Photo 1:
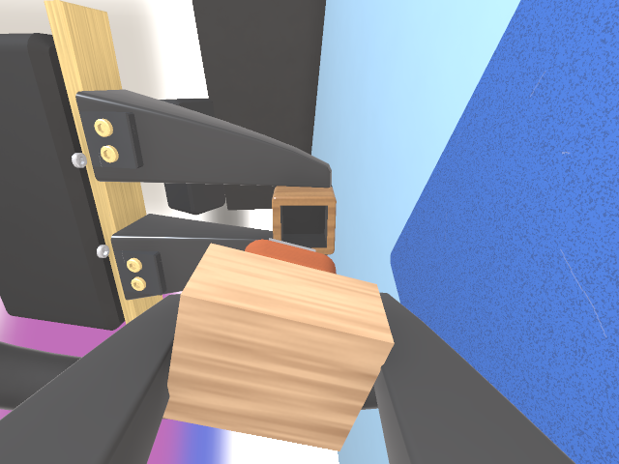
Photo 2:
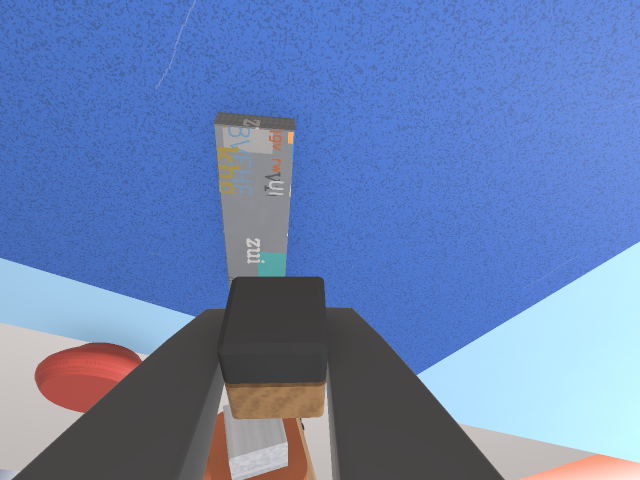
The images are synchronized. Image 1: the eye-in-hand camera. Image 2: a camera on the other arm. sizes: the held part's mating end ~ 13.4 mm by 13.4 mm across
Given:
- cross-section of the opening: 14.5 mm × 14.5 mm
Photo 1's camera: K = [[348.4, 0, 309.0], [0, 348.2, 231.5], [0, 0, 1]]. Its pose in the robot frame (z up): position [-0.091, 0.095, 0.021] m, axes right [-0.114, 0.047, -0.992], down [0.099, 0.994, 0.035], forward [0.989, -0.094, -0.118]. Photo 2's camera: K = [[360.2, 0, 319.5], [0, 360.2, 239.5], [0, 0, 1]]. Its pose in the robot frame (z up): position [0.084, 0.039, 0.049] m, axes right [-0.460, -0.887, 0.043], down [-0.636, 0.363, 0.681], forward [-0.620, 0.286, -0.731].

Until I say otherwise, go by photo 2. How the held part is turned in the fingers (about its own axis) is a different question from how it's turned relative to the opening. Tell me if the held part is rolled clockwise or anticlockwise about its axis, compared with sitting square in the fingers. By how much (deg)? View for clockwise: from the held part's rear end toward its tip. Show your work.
Across its tip, its midline runs from (226, 430) to (280, 416)
Square in the fingers, that would run from (227, 423) to (280, 422)
So it's rolled about 15° clockwise
So: clockwise, 15°

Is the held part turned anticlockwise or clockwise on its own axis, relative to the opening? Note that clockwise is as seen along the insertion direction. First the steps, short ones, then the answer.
Across its tip, its midline runs from (226, 430) to (280, 416)
Matched to the opening, that would run from (227, 423) to (280, 422)
So it's rolled about 15° clockwise
So: clockwise

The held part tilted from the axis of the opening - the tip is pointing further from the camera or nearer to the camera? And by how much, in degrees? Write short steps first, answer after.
Tip at (254, 423)
30 mm back along its center line: (259, 477)
If it were straight, that would be at (262, 474)
The difference has a component of 3.1 px nearer to the camera
At about 3.84 px/mm, that's 3.1 / 3.84 = 0.8 mm
Its rear end leans asin(0.8 / 30) = 2° that way, so its tip points further from the camera
So: further, 2°

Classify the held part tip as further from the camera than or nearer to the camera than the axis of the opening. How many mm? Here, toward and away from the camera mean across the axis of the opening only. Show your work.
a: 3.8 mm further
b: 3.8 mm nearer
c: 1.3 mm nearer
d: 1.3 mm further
Photo 2: tip at (254, 423), opening at (280, 377)
Photo 1: tip at (286, 262), opening at (304, 227)
Let g be the gap along the axis, d the offset away from photo 2's camera, and s the offset to the right in photo 2
s ≈ -7.2 mm
In photo 2 it looks 9.6 mm out along the axis: 0.53 g - 0.84 d - 0.06 s = 9.6
In photo 1 it looks -5.2 mm across the axis (right is positive): 0.98 d + 0.2 s = -5.2
Solving: g = 11.2 mm, d = -3.8 mm
So: b

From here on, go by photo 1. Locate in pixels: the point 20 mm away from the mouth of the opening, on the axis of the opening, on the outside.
(304, 257)

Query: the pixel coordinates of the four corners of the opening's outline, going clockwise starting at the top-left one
(280, 205), (328, 205), (326, 248), (281, 248)

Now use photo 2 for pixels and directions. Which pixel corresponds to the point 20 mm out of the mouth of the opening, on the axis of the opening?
(283, 419)

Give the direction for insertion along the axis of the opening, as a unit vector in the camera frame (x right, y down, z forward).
[0.03, -0.80, -0.60]

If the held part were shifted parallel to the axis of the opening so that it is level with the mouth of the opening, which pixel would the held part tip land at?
(250, 398)

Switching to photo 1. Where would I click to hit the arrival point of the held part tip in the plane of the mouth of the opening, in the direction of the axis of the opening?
(288, 245)
